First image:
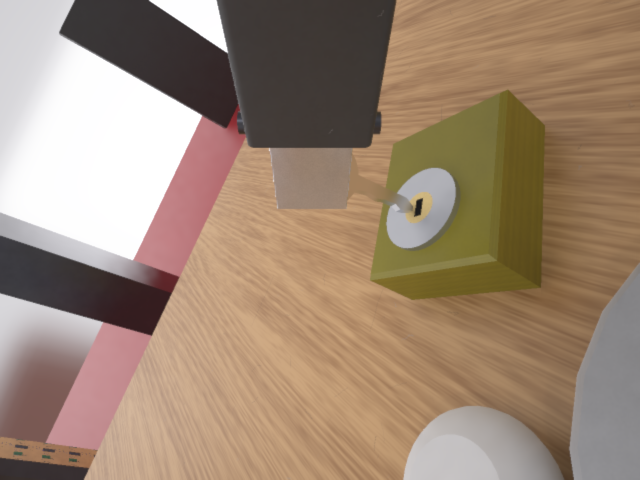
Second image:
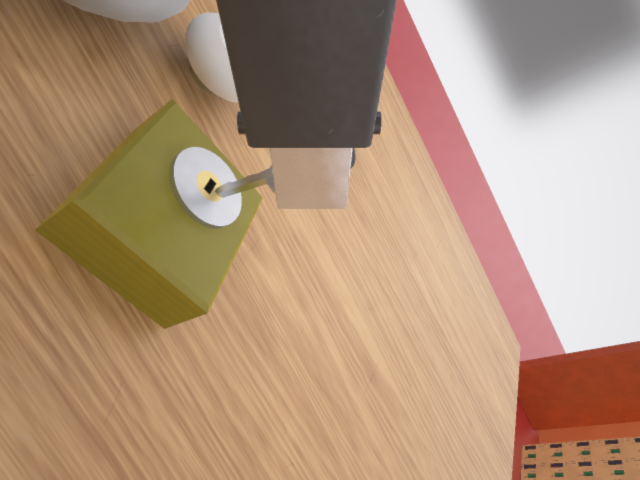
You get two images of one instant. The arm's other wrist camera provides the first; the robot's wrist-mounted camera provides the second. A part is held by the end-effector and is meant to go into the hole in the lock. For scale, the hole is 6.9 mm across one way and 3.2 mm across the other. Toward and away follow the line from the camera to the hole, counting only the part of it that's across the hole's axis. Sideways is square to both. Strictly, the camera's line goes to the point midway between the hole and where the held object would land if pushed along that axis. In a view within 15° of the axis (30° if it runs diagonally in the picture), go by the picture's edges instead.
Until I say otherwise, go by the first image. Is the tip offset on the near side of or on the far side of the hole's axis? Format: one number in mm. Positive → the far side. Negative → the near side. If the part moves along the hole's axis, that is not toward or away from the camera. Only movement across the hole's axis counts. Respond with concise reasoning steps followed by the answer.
The first image: tip at (410, 209), hole at (418, 207)
The second image: tip at (217, 192), hole at (210, 186)
Let g be the gap along the axis, d the offset away from the first image's camera, and s the offset downward in the first image
s ≈ 2.2 mm
In the first image it looks 2.0 mm out along the axis: 0.77 g + 0.63 d - 0.01 s = 2.0
In the second image it looks 3.2 mm across the axis (down is positive): 0.95 d + 0.32 s = 3.2
Solving: g = 0.5 mm, d = 2.6 mm
=> 2.6
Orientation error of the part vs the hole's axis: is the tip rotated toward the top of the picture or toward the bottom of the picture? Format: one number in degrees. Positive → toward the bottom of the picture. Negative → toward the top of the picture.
-6
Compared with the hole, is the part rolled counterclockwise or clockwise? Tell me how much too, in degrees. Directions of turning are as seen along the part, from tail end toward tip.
3° counterclockwise
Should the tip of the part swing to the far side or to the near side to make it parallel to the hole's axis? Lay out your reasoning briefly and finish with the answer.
If it were straight, the part would be seen about 51° from end-on
It's seen about 60° from end-on
Its tail end leans 60 - 51 = 9° to the far side, so its tip points to the near side
=> far side
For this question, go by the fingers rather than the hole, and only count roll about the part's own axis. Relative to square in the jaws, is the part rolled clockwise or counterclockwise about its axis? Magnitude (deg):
14° clockwise
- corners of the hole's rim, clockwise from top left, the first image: (416, 199), (423, 197), (420, 215), (414, 217)
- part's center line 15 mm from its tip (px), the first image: (376, 193)
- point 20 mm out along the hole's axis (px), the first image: (378, 182)
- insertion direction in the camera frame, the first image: [0.78, 0.38, 0.50]
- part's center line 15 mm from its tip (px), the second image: (249, 181)
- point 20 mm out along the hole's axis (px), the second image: (248, 163)
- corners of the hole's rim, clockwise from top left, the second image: (210, 177), (216, 183), (209, 194), (203, 188)
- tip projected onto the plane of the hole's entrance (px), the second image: (216, 192)
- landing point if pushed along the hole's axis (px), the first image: (411, 210)
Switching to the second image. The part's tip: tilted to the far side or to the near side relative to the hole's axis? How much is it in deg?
3° to the near side
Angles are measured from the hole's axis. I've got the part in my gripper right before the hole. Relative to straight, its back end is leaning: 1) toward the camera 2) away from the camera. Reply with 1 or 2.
2
